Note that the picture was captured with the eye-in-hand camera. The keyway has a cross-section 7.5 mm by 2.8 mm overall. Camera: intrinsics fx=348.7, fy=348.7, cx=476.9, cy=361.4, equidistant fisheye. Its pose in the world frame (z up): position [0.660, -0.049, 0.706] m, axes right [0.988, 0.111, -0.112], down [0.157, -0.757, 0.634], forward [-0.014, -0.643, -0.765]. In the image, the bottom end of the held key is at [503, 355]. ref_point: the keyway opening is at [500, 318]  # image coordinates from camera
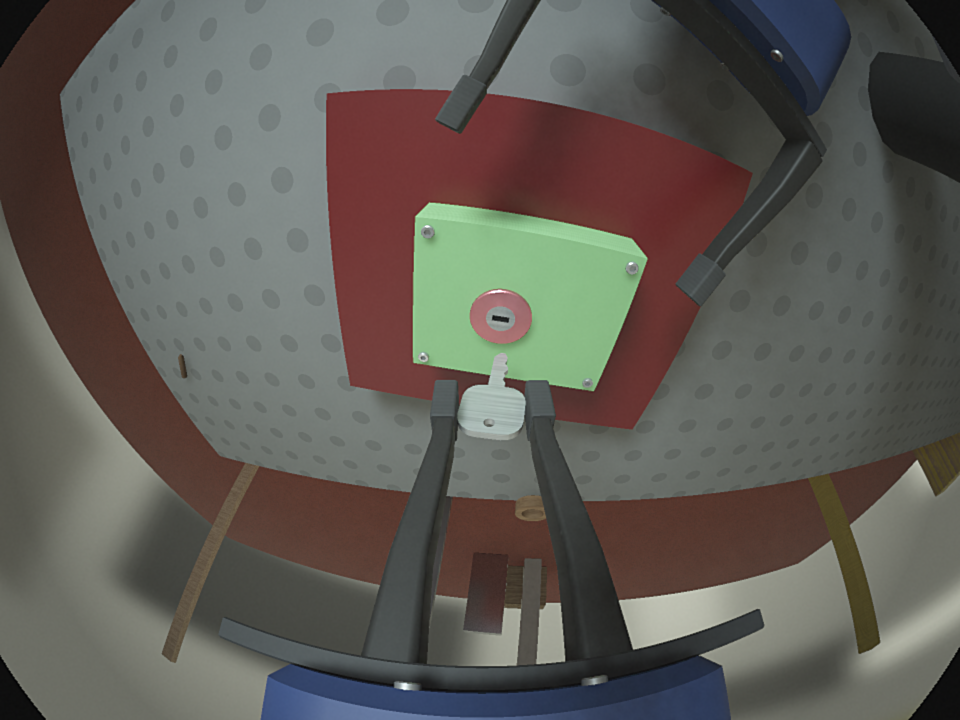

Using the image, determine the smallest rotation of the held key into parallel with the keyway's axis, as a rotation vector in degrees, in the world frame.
[0, 4, 0]
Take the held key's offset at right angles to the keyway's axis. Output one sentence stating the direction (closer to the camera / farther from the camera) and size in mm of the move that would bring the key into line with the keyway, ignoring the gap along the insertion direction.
Move it 12.7 mm closer to the camera.
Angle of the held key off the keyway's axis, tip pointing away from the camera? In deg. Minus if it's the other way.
0.4
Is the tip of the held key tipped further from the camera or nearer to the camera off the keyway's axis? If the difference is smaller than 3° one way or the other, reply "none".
none
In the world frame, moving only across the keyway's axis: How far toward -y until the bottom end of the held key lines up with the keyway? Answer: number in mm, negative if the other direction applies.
-12.5
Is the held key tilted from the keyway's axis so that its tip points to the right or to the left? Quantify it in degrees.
right, 3.7°
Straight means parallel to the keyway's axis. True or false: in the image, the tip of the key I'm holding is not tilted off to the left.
True
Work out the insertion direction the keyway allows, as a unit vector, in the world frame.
[0.00, 0.00, -1.00]
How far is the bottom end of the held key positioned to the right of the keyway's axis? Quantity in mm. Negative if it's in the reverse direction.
2.6
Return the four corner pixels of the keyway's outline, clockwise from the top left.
[492, 314], [509, 317], [508, 323], [491, 320]
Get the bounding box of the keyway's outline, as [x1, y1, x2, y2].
[491, 314, 509, 323]
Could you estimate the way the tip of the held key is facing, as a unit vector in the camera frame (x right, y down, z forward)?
[0.17, -0.62, 0.76]
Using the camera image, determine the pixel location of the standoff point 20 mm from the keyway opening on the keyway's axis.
[497, 346]
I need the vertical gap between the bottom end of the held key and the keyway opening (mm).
8.9 mm
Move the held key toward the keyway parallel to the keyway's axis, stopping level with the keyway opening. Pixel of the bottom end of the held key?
[504, 342]
